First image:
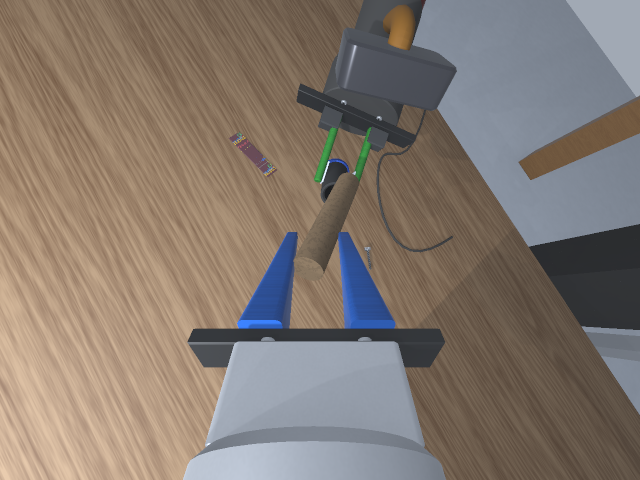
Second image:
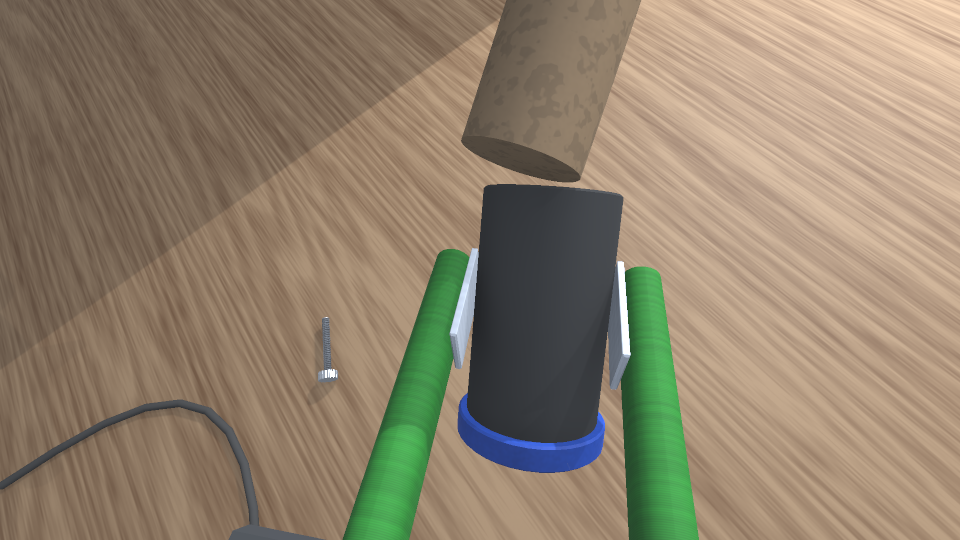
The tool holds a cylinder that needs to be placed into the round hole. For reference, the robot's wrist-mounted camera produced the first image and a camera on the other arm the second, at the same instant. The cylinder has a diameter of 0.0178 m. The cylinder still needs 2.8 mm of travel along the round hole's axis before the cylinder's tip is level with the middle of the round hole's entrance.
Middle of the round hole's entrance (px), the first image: (334, 195)
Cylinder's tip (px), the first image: (348, 182)
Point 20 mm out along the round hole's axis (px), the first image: (334, 208)
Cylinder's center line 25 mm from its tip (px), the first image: (340, 198)
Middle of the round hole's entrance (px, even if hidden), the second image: (552, 191)
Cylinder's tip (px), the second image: (520, 160)
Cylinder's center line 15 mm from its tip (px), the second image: (554, 58)
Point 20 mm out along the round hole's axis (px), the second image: (563, 74)
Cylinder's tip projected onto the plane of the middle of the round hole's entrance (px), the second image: (518, 181)
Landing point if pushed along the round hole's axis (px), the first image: (348, 181)
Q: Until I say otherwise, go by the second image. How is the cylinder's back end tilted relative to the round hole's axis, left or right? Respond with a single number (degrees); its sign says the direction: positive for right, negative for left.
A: 13
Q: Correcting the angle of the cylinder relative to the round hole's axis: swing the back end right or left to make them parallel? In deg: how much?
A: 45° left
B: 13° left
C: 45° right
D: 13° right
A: B
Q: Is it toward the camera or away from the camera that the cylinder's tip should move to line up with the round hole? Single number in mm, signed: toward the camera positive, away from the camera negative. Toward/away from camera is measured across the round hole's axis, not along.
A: -16.2
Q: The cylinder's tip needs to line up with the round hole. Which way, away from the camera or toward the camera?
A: Away
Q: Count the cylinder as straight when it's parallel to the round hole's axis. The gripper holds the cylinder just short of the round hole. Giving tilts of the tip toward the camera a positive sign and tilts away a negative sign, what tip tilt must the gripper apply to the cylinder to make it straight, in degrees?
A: -5°
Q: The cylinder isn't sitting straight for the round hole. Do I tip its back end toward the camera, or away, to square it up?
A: Toward
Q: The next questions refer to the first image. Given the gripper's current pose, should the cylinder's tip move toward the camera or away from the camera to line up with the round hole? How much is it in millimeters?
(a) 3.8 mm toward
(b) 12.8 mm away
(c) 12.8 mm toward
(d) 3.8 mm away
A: b
